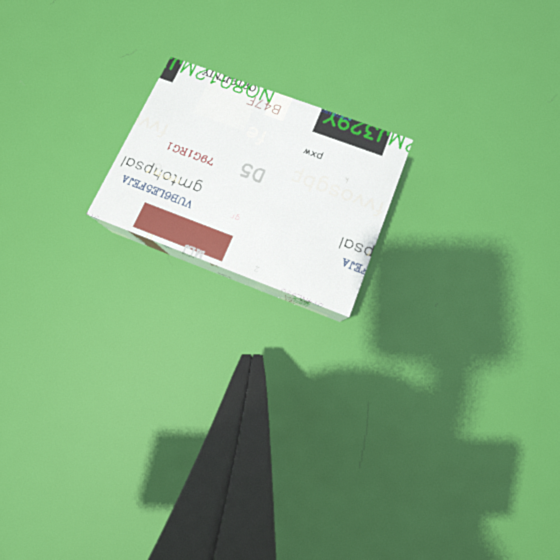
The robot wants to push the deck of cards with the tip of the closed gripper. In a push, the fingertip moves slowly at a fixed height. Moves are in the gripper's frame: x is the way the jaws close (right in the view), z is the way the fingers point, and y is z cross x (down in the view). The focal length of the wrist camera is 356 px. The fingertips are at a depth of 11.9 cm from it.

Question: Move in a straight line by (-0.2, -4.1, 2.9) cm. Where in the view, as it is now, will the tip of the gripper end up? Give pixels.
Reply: (250, 223)

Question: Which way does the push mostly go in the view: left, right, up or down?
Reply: up

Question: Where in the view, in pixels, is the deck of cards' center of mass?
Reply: (254, 188)

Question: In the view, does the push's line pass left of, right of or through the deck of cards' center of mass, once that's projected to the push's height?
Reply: Through it

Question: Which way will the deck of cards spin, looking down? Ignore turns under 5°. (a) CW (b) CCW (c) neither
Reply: c
